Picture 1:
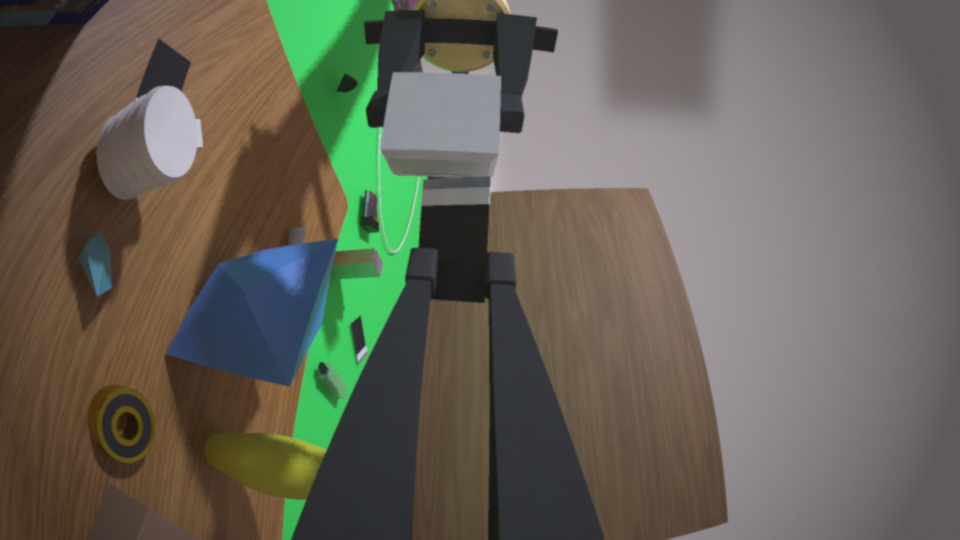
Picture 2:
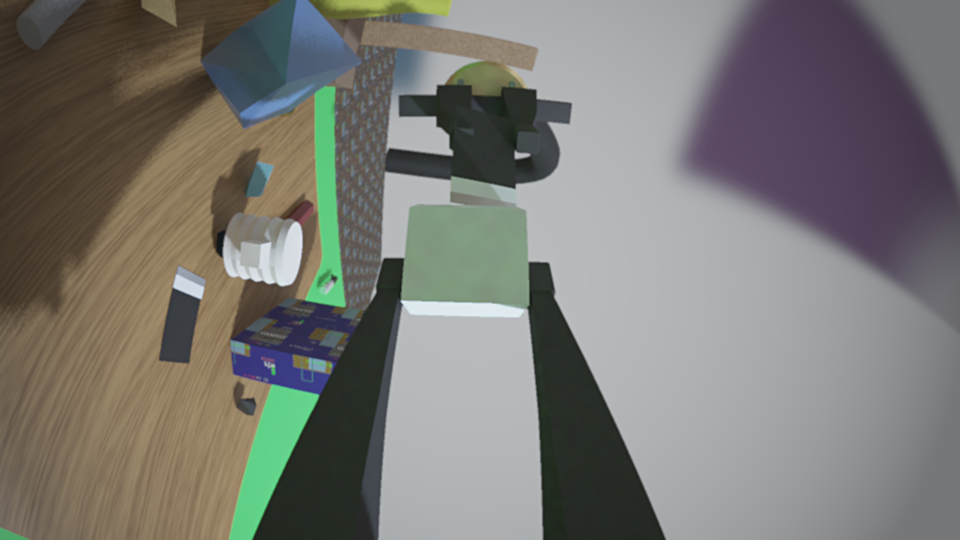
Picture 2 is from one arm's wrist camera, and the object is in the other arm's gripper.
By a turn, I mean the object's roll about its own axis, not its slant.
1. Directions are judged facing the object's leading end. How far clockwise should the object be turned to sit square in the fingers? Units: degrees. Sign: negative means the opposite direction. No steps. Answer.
-19

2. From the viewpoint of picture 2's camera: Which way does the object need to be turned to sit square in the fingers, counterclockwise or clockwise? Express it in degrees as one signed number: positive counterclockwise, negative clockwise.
+19

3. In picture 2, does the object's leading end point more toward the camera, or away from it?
toward
